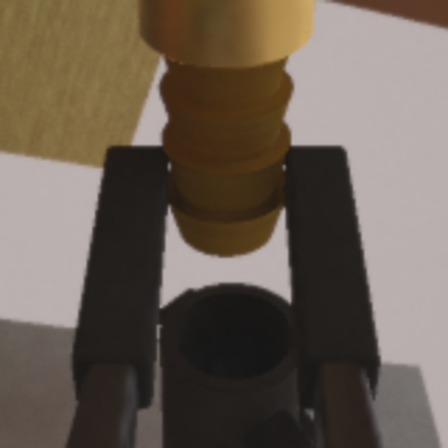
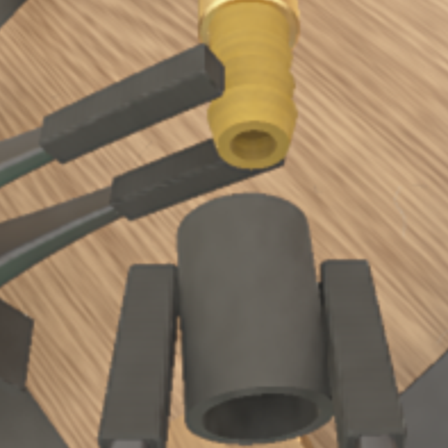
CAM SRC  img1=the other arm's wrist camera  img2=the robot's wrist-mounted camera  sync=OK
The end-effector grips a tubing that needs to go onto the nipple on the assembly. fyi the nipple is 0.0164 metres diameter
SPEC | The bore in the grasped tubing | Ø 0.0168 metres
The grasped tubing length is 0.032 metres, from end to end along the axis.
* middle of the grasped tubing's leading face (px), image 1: (233, 334)
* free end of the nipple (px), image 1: (226, 226)
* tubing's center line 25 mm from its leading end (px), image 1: (228, 435)
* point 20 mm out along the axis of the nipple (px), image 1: (226, 332)
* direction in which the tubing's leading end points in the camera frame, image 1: [0.00, -0.77, -0.64]
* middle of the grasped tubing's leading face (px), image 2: (242, 232)
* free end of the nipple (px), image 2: (253, 145)
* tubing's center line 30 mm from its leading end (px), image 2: (259, 404)
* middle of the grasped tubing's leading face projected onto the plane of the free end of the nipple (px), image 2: (240, 145)
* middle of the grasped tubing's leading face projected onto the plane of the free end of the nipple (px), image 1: (234, 234)
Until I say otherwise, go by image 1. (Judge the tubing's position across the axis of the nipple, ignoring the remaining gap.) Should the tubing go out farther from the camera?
Yes
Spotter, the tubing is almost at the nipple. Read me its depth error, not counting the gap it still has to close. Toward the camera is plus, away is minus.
+1.8 mm
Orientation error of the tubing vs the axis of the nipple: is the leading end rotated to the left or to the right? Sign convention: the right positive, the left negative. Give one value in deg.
1.5
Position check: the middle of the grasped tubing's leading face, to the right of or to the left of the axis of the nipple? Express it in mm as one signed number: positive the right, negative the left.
1.1
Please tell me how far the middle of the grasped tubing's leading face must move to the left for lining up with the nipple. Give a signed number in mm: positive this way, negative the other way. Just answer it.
1.1
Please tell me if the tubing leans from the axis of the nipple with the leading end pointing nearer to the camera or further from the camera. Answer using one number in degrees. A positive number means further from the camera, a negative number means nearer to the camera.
-3.4
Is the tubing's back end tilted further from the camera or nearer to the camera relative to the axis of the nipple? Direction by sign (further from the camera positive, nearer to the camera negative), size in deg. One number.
3.4
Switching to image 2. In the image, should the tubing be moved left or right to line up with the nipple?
Right
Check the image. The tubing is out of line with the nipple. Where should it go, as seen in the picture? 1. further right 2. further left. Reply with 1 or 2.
1
